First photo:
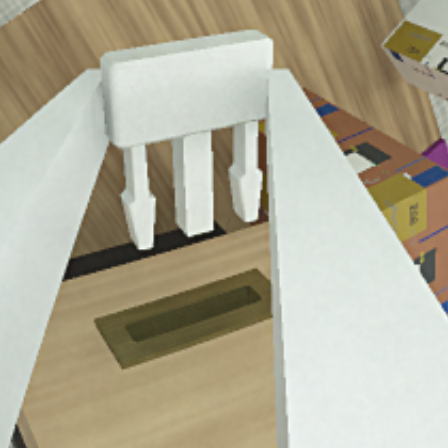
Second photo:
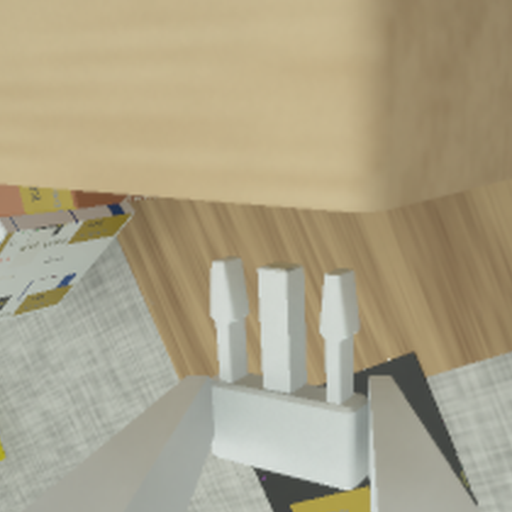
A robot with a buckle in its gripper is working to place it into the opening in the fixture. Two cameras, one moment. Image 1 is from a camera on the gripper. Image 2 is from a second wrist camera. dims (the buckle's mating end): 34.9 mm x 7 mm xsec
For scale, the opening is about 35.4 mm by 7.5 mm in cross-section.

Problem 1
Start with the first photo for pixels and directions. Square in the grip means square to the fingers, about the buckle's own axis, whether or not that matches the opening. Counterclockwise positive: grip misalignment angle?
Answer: +27°
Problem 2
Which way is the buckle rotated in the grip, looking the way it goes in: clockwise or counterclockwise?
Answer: counterclockwise
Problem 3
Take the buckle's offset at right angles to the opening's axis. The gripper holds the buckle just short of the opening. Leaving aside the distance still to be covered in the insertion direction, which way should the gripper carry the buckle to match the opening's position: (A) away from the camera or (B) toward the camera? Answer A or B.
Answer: B
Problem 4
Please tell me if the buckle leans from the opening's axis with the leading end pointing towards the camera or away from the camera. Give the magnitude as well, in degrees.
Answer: 0°
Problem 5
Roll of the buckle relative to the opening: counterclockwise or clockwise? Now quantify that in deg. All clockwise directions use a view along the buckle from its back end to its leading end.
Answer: Clockwise, 3°
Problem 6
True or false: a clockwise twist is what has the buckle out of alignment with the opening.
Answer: True
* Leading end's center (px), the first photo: (195, 227)
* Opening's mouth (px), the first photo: (194, 312)
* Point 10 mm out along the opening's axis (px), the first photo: (193, 280)
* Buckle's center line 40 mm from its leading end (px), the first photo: (189, 75)
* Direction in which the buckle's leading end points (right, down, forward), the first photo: [0.00, 0.93, 0.37]
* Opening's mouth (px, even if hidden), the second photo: (273, 173)
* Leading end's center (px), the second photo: (280, 265)
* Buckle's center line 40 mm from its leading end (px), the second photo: (287, 438)
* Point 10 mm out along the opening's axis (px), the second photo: (275, 227)
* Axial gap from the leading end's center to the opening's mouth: 19.3 mm
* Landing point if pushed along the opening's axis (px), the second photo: (277, 169)
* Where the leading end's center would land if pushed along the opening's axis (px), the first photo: (197, 290)
